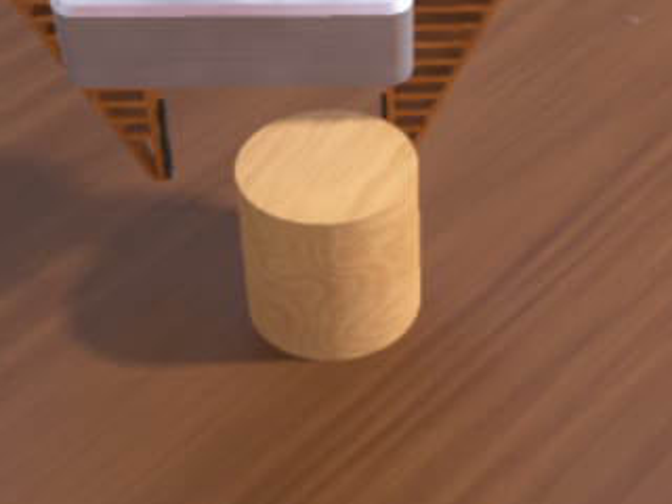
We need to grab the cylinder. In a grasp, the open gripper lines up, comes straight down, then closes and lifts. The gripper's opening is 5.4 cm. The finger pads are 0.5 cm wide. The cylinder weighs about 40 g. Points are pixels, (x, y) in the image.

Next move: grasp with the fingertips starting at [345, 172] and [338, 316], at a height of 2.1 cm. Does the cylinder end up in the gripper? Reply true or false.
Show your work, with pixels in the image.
Way in: clear.
The fingers overlap it by 2.3 cm from their tips.
Width at the pads: 4.2 cm
Once gripped, the pads press on it head-on.
Weight: about 40 g
Center of mass: [330, 234], 0.3 cm horizontally from the middle of where it's gripped
The pads can hold that.
Answer: true
